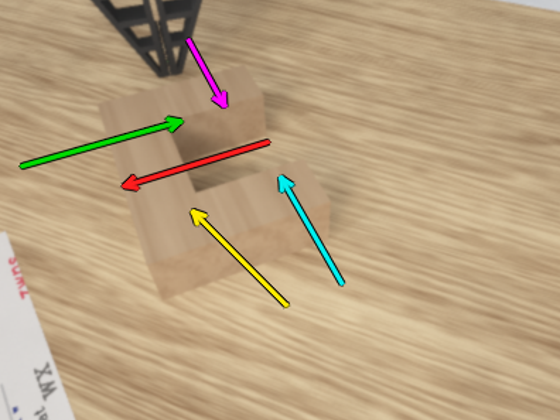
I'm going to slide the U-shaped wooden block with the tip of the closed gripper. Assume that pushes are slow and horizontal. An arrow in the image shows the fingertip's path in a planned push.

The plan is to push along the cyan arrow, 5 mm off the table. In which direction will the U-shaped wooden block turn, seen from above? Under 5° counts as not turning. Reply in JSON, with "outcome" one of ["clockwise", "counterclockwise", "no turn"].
{"outcome": "counterclockwise"}

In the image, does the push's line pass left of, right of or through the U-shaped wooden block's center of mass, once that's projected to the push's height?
Right of it

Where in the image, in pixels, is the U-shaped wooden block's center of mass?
(195, 173)

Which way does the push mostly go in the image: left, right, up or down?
up

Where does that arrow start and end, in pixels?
From (341, 283) to (281, 178)
